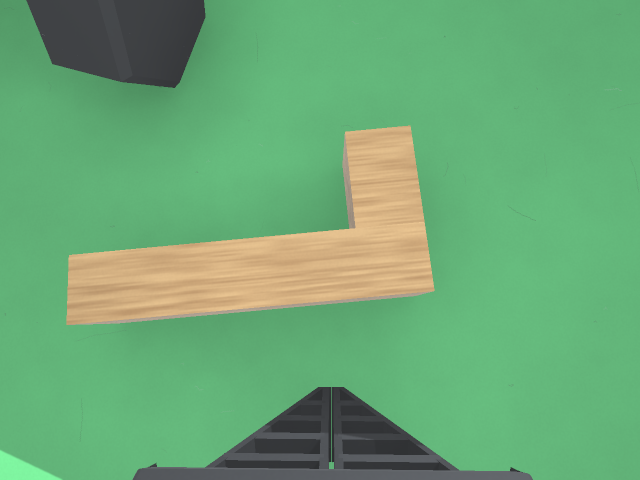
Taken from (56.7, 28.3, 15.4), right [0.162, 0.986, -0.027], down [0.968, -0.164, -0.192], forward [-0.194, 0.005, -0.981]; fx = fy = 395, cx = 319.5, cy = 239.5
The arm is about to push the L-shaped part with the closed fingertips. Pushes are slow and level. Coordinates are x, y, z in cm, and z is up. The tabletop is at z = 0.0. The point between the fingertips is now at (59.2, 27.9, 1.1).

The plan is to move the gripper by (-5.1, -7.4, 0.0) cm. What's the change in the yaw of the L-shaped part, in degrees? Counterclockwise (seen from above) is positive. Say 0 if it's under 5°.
-11

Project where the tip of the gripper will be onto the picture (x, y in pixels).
(107, 281)

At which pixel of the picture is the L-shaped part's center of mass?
(284, 257)

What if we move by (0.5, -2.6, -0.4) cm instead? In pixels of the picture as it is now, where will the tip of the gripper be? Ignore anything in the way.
(261, 417)

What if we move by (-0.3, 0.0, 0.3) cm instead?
(329, 385)
